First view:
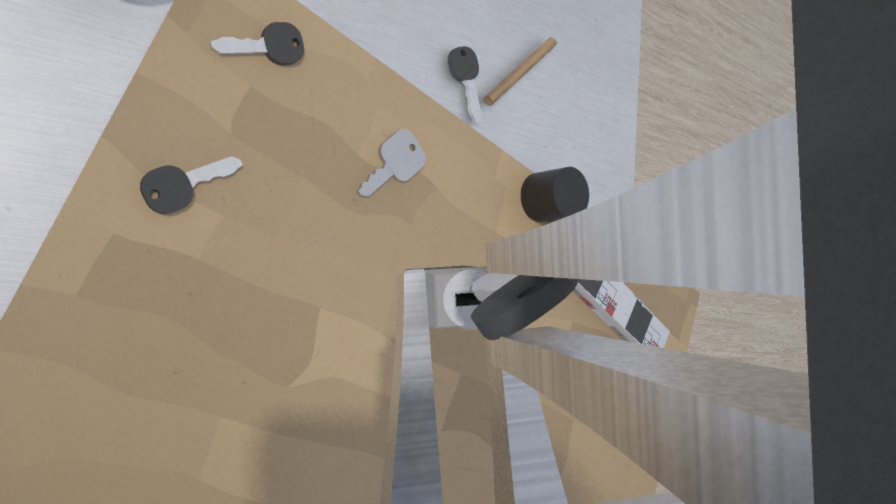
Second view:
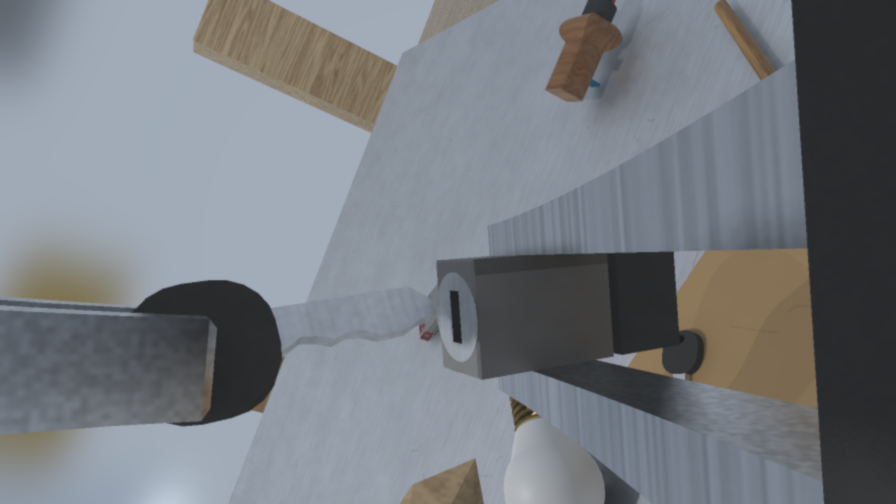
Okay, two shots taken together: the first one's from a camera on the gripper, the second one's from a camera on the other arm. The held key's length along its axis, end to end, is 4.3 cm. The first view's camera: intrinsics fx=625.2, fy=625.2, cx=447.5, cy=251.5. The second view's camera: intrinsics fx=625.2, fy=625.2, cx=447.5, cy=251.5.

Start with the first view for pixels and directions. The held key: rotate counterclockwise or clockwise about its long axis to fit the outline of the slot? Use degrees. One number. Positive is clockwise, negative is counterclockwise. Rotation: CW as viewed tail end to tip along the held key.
31

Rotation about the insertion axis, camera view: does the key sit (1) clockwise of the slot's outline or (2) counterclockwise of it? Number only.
2

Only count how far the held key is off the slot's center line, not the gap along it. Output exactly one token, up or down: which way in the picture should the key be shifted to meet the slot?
down

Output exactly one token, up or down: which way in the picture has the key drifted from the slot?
up

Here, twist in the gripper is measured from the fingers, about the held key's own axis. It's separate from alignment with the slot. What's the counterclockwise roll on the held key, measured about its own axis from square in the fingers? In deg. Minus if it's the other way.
31

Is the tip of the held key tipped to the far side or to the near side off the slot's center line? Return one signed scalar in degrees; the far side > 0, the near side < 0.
3

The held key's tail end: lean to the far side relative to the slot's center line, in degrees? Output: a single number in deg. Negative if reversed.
-3

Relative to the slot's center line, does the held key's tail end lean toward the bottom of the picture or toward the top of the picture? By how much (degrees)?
Down, 1 degree
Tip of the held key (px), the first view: (479, 285)
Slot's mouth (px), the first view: (472, 298)
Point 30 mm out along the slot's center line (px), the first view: (515, 311)
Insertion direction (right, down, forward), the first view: [-0.23, 0.00, 0.97]
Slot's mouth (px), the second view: (456, 316)
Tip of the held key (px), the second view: (430, 309)
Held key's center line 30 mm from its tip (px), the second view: (232, 344)
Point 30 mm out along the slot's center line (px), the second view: (255, 341)
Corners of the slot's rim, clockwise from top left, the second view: (449, 290), (458, 291), (462, 344), (453, 341)
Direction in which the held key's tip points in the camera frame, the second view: [0.89, -0.12, 0.45]
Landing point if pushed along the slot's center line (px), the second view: (446, 307)
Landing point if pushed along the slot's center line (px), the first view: (476, 284)
